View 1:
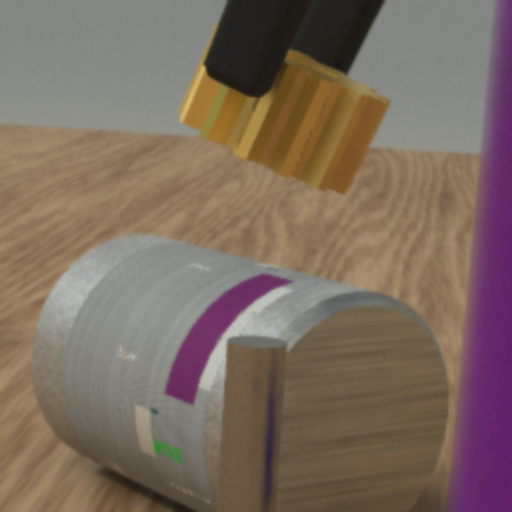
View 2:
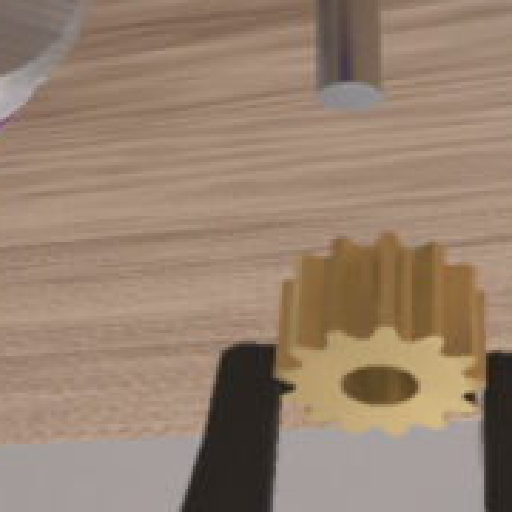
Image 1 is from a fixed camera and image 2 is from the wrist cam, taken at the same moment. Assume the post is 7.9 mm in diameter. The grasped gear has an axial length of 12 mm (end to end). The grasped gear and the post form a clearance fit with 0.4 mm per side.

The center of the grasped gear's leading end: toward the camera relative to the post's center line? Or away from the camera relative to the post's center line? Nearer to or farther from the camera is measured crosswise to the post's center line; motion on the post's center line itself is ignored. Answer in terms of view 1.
Toward

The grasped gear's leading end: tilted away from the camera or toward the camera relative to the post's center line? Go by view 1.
Away

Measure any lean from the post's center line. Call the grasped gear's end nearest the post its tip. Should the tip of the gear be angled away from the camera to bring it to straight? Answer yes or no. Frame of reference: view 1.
no

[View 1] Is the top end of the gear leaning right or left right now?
Right

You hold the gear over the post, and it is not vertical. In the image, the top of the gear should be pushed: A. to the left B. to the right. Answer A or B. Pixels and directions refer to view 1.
A
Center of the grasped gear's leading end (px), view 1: x=263, y=153
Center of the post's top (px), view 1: x=257, y=341
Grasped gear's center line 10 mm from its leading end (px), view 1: x=297, y=78
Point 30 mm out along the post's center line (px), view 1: x=272, y=107
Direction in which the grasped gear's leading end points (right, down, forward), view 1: [-0.40, 0.86, 0.32]
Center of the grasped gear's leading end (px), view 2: x=382, y=296
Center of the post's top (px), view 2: x=349, y=97
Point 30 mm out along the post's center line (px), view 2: x=354, y=343
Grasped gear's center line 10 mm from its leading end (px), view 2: x=380, y=369
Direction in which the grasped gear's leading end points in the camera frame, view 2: [0.03, -0.87, 0.49]
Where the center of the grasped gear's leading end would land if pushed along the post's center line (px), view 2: x=377, y=96
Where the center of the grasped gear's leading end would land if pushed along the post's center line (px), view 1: x=250, y=346
